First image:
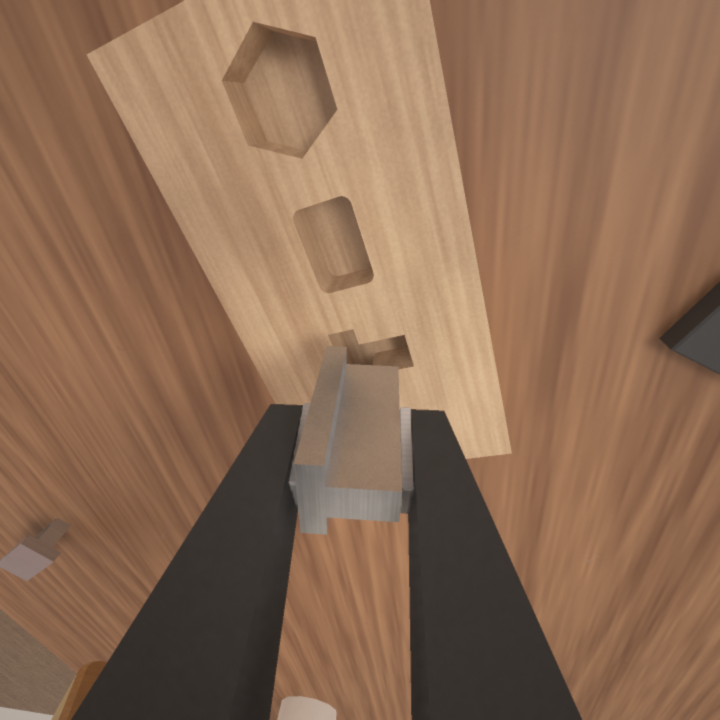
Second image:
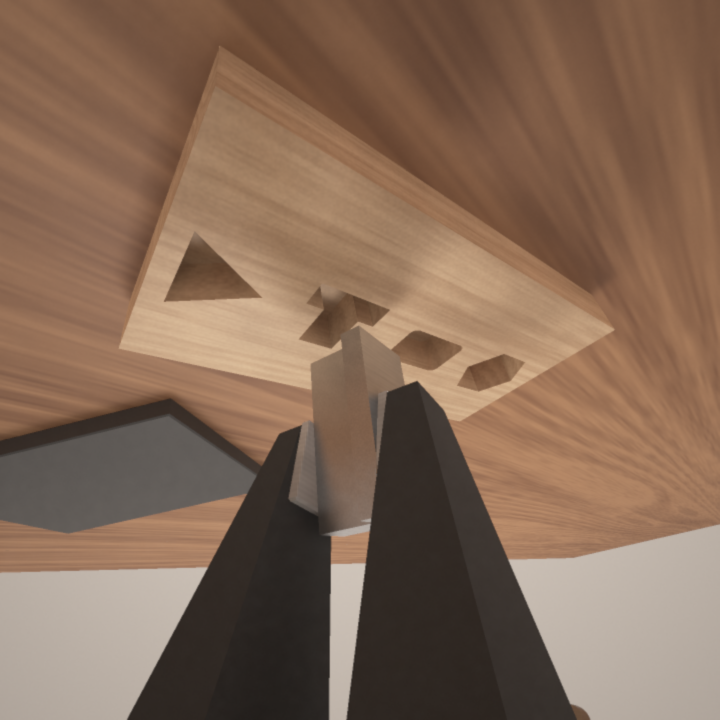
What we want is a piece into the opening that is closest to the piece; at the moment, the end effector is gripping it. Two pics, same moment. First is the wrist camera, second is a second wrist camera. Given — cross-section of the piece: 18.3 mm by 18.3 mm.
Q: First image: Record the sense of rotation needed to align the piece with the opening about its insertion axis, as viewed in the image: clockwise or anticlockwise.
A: anticlockwise
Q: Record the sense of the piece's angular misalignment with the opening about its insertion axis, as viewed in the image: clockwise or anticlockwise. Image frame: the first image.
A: clockwise
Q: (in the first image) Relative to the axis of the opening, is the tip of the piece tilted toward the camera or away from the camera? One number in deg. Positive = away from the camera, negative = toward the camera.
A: 2
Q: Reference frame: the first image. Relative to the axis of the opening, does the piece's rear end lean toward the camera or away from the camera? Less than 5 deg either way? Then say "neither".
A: neither
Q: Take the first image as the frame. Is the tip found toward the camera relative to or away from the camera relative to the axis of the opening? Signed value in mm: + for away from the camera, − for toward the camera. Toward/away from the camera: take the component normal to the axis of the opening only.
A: -0.7
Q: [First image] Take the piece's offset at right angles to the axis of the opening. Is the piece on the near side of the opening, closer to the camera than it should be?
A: Yes
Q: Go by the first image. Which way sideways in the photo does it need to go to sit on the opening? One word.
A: right
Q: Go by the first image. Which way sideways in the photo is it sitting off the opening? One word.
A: left
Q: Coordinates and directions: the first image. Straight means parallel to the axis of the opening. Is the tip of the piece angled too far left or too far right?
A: Too far left
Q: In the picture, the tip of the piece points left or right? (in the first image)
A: left
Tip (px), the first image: [362, 377]
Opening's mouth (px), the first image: [374, 358]
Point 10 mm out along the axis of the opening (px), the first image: [369, 378]
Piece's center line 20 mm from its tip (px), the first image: [356, 429]
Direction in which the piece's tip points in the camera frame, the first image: [0.07, -0.52, 0.85]
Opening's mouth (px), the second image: [335, 322]
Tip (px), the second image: [349, 356]
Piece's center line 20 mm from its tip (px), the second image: [358, 433]
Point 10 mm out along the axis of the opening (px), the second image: [340, 352]
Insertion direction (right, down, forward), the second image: [-0.15, -0.82, 0.56]
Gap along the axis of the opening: 11.6 mm
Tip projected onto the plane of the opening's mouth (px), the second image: [343, 320]
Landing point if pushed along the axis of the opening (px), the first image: [367, 354]
